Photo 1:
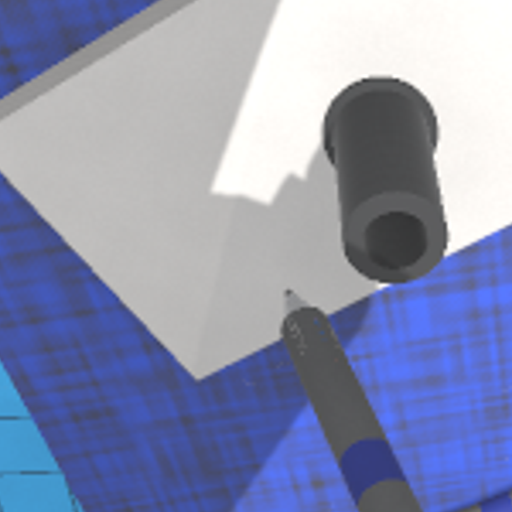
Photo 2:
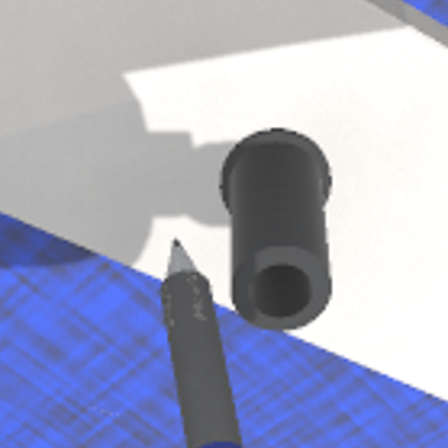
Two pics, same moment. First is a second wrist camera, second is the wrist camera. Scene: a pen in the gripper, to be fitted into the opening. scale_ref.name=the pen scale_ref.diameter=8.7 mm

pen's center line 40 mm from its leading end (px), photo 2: (210, 424)
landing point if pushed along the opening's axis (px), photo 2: (175, 239)
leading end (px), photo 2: (175, 240)
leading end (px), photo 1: (287, 291)
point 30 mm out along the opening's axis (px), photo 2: (286, 402)
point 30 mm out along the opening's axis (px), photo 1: (411, 351)

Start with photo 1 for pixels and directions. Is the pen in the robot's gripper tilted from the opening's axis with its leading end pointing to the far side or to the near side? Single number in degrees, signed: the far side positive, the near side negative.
1

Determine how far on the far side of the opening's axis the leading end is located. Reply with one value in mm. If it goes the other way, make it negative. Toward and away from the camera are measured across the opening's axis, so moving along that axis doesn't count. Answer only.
8.8

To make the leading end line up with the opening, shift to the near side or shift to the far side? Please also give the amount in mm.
near side, 8.8 mm
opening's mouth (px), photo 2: (281, 291)
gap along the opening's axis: 0.3 mm
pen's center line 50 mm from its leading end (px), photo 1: (372, 474)
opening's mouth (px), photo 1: (395, 241)

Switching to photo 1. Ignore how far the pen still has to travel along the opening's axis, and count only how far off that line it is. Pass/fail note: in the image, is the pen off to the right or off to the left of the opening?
Off to the left
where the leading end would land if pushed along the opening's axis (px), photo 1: (287, 290)
